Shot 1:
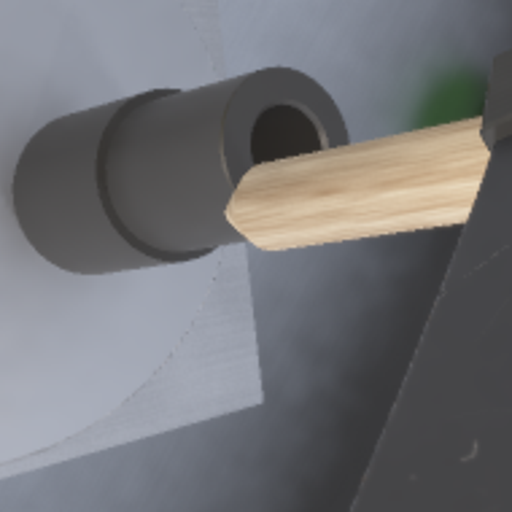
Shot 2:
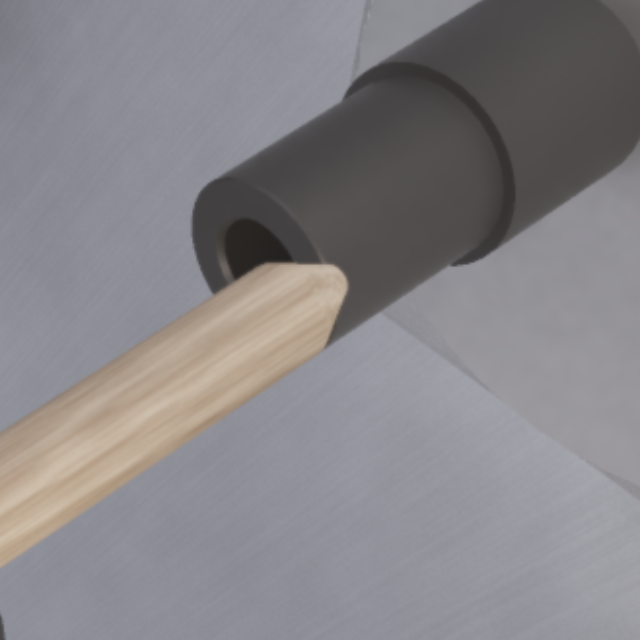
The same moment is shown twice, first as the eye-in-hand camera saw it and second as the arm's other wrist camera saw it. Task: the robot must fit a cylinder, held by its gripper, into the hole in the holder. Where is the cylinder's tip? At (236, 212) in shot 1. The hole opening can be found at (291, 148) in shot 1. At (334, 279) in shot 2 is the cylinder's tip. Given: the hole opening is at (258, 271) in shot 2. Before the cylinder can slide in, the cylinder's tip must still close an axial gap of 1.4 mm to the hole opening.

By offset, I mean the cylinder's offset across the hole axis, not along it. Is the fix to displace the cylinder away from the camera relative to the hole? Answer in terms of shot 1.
Yes

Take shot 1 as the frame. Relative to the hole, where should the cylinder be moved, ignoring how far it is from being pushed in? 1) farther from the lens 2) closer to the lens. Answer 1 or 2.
1

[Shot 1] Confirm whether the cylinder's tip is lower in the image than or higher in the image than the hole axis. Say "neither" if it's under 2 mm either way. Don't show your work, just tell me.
lower

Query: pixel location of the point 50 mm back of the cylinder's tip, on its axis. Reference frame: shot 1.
(466, 170)

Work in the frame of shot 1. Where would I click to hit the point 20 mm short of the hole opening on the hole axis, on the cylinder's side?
(371, 131)

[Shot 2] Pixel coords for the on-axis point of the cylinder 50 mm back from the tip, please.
(40, 473)

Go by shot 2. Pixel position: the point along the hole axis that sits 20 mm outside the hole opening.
(154, 338)

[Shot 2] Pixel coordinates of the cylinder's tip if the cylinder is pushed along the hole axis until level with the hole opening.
(342, 274)

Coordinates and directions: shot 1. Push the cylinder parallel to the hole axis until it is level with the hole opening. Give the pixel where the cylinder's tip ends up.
(231, 213)

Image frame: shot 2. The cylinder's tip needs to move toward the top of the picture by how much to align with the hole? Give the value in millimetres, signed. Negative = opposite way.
6.9

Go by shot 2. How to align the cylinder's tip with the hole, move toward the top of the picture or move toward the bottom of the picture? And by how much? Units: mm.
up, 6.9 mm
